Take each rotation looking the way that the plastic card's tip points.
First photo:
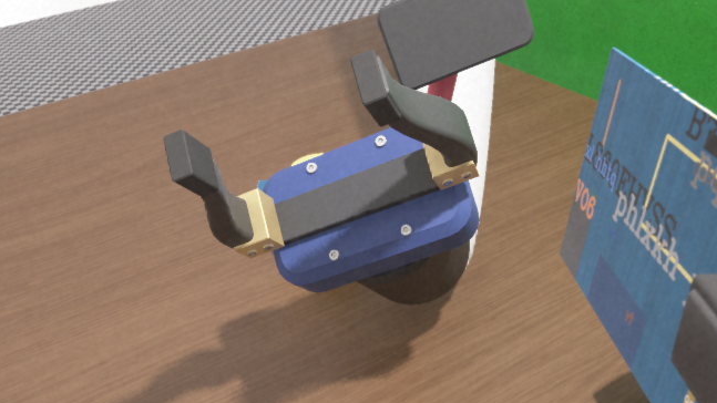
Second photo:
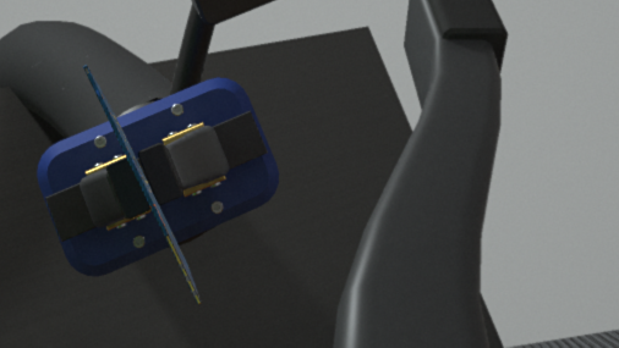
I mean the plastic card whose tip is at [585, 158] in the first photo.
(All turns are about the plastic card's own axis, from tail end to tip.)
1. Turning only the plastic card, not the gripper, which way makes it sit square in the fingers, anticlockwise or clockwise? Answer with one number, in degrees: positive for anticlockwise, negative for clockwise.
4
